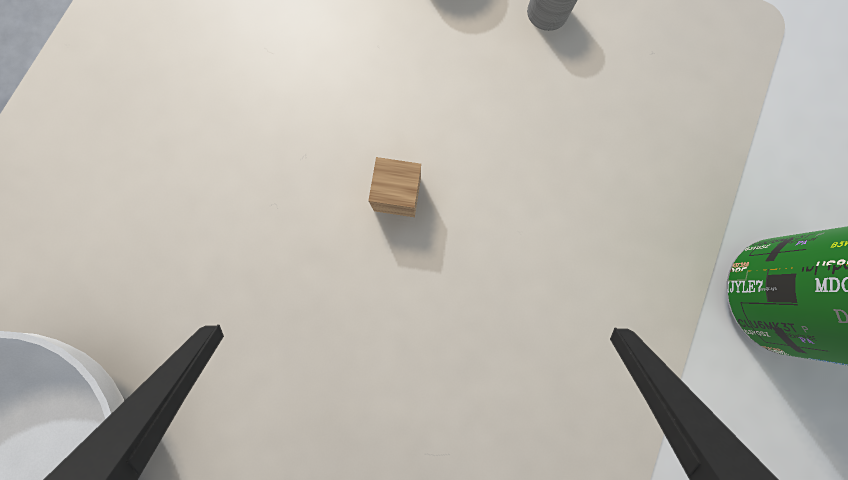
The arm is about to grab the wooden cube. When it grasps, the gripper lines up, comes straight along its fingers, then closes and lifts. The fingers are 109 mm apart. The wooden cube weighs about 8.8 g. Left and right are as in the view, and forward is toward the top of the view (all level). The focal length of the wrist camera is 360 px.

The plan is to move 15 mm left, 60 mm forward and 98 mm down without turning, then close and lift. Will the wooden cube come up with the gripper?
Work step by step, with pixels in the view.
Open fingertips: (297, 204) and (487, 206)
Their height above the table: 7 mm
Way in: clear.
The fingers overlap it by 10 mm from their tips.
Width at the pads: 24 mm
Once gripped, the pads press on it about 5° from head-on.
Weight: about 8.8 g
Center of mass: (396, 188)
The pads can hold that.
Answer: Yes

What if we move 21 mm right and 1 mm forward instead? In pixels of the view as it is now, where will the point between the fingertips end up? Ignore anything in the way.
(491, 329)

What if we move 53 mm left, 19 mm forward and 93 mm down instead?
(321, 277)
